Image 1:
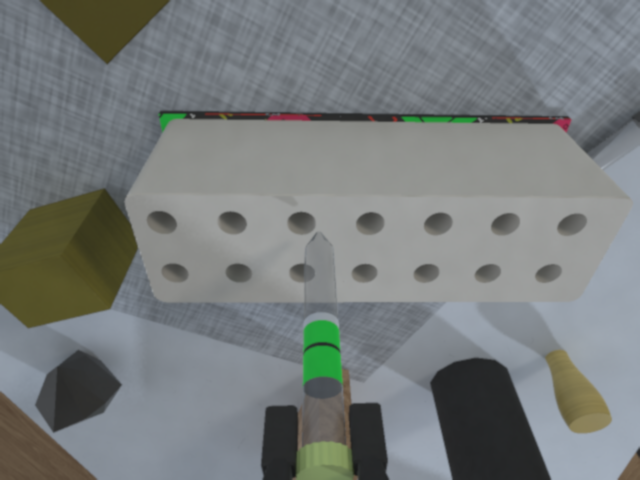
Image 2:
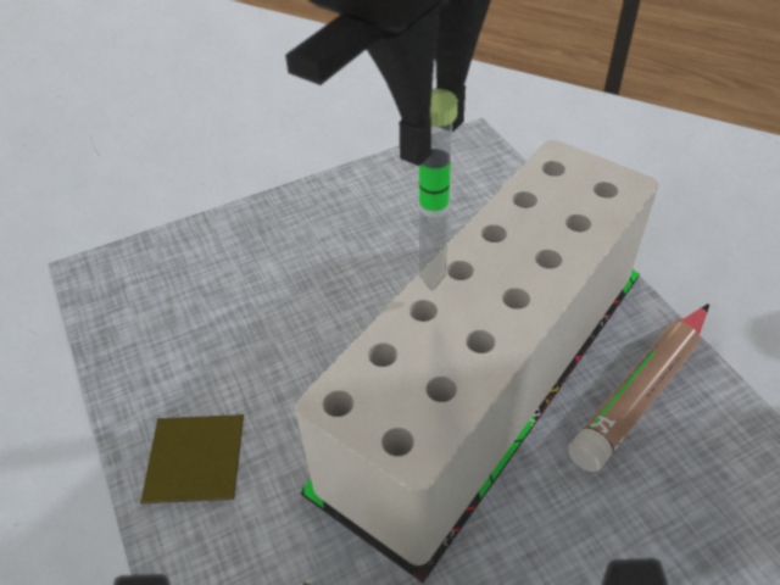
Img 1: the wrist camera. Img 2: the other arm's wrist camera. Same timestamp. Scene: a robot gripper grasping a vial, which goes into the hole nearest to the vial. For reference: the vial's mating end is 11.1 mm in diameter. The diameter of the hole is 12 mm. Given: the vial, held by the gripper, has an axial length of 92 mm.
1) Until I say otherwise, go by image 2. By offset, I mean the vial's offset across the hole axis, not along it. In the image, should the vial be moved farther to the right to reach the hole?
No
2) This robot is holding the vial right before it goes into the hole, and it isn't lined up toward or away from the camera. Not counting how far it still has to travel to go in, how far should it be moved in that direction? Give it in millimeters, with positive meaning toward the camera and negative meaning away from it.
+6.0 mm
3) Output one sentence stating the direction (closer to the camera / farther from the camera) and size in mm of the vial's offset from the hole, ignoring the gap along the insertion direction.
The vial is 6.0 mm farther from the camera.
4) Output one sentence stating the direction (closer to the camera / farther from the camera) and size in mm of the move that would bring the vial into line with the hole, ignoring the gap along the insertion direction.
Move it 6.0 mm closer to the camera.
